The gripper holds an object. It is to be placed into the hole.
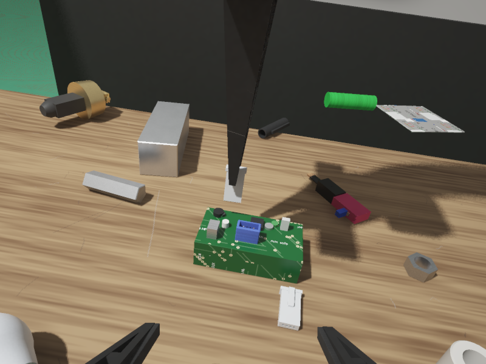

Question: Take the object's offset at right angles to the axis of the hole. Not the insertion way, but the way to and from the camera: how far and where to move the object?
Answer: 19 mm closer to the camera
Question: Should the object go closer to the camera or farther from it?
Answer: Closer
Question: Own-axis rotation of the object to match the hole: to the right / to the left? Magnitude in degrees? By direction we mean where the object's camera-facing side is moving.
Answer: left, 3°
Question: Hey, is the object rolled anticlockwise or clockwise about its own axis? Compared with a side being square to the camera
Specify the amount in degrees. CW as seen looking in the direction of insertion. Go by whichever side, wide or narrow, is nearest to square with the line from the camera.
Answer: clockwise, 2°
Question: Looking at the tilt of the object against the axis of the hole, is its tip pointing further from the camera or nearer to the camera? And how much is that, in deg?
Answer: nearer, 7°
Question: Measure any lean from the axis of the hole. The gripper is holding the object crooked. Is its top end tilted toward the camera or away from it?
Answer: away
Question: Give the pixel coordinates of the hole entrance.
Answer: x=249, y=225
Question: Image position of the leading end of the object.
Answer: x=232, y=200
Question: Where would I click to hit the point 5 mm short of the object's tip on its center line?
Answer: x=233, y=193
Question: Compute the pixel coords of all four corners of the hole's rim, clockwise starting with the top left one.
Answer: x=240, y=221, x=258, y=224, x=258, y=229, x=238, y=226
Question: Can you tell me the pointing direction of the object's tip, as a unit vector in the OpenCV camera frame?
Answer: [-0.12, 0.88, 0.45]
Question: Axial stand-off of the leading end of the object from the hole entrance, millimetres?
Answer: 2 mm
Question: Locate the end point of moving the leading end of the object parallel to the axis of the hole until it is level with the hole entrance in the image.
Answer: x=232, y=202
